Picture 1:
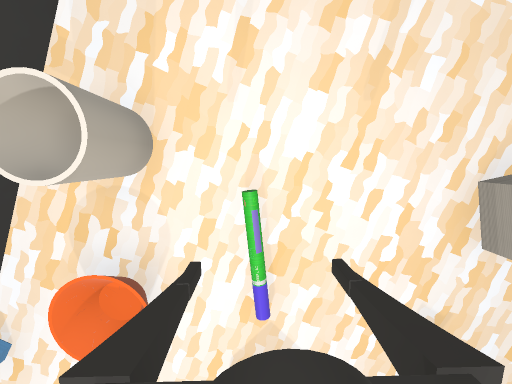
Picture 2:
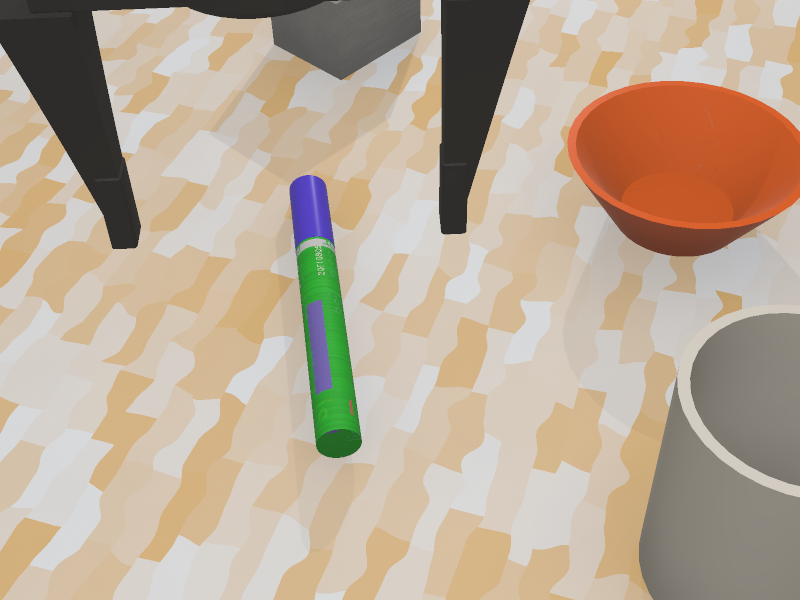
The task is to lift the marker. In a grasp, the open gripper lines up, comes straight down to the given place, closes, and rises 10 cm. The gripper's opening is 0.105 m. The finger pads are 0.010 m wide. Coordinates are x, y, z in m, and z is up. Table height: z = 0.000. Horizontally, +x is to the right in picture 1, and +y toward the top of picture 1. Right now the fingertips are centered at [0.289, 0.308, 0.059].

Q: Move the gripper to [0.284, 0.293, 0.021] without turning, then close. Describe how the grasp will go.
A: The fingers miss it, and close on air.
